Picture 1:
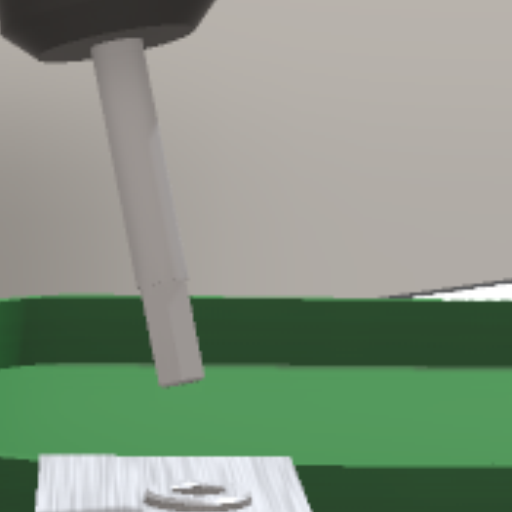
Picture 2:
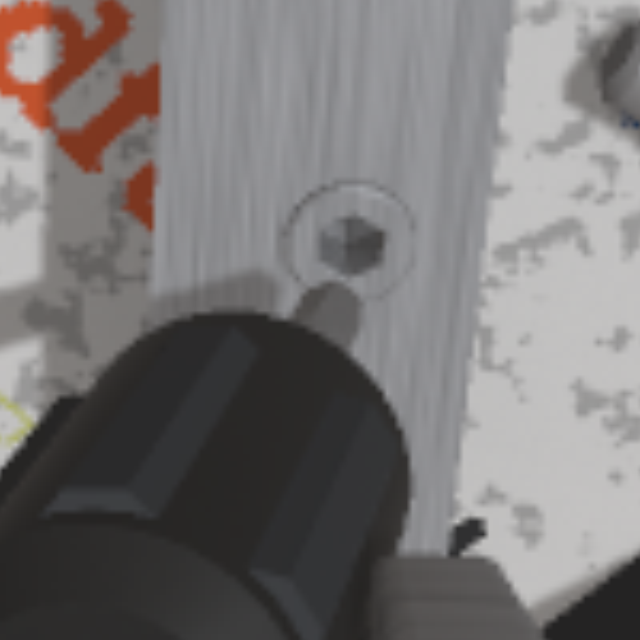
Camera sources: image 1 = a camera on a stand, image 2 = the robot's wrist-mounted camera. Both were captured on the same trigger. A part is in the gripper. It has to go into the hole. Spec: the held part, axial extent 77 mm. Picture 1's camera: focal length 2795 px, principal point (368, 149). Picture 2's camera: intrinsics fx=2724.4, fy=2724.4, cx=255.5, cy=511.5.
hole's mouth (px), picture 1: (198, 489)
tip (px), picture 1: (182, 384)
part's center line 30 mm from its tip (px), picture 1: (124, 85)
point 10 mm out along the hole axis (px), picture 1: (200, 388)
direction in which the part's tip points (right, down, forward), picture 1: [0.20, 0.98, -0.09]
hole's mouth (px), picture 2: (351, 247)
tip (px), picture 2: (332, 309)
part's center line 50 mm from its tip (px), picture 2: (199, 549)
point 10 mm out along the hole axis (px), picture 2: (356, 308)
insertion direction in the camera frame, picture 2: [-0.01, -0.54, 0.84]
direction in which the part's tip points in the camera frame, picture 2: [0.18, -0.35, 0.92]
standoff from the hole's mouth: 10.4 mm
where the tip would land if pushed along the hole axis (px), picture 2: (328, 246)
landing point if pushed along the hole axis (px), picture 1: (179, 489)
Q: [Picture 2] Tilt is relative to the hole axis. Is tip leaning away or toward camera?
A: away
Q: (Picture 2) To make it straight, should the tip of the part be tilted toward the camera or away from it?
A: The tip should be tilted 13° toward the camera.
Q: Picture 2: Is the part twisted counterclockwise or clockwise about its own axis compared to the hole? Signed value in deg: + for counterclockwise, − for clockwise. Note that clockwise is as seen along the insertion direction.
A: 0
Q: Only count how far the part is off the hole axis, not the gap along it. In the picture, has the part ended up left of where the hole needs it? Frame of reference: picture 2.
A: Yes
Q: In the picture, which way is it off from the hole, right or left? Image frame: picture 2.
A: left
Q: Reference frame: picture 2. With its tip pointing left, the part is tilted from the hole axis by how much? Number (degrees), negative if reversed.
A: -10
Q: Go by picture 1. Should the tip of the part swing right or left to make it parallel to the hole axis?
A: left
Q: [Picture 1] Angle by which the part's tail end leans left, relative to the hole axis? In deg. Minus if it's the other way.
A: 12
